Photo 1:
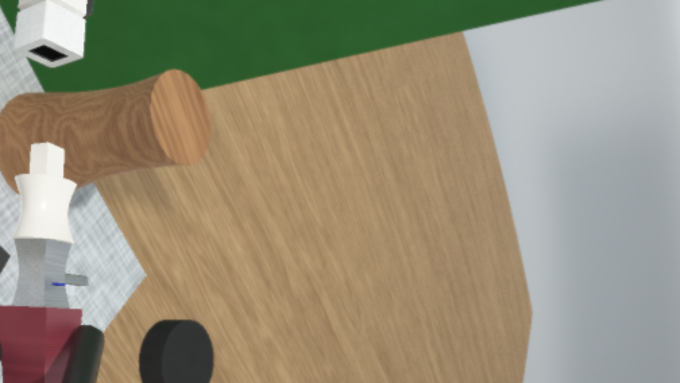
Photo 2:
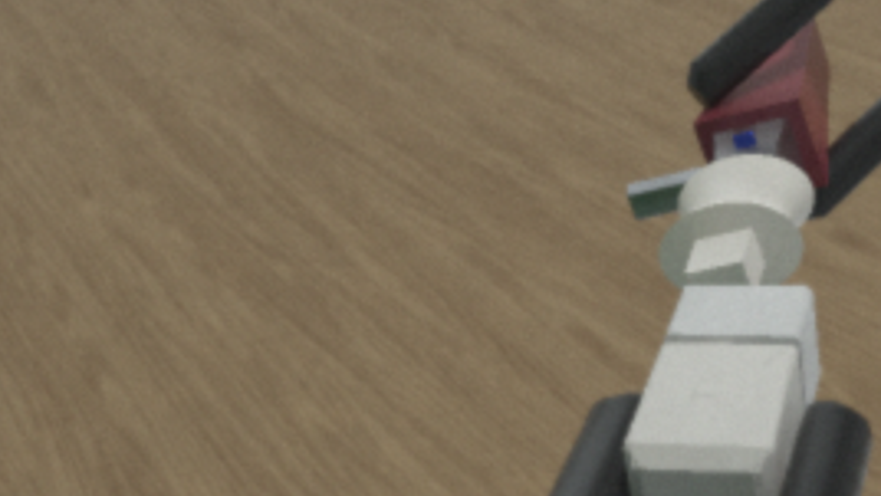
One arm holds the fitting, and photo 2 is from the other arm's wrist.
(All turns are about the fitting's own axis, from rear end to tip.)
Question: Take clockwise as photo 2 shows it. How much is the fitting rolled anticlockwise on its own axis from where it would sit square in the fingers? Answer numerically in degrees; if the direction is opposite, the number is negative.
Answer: -21.0
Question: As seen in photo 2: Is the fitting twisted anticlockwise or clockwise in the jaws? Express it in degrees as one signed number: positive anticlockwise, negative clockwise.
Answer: -21.0
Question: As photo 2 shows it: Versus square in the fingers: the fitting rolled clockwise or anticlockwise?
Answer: Clockwise
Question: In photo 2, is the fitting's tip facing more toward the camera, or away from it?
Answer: Toward
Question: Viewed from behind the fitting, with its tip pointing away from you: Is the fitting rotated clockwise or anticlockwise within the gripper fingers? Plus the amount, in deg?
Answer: 21.0 degrees anticlockwise
